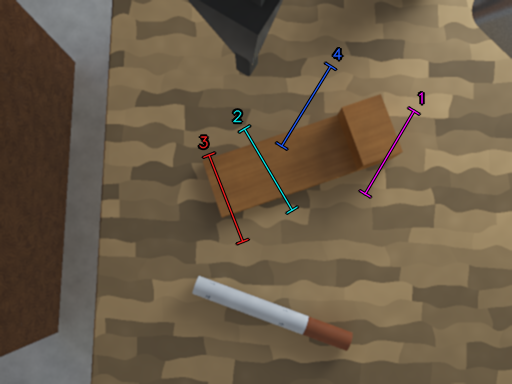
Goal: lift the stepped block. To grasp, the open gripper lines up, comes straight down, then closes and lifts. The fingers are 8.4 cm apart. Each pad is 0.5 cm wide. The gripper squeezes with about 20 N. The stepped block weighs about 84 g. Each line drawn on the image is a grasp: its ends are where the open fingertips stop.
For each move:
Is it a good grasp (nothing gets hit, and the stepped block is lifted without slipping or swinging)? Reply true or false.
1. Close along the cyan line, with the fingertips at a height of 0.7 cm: true
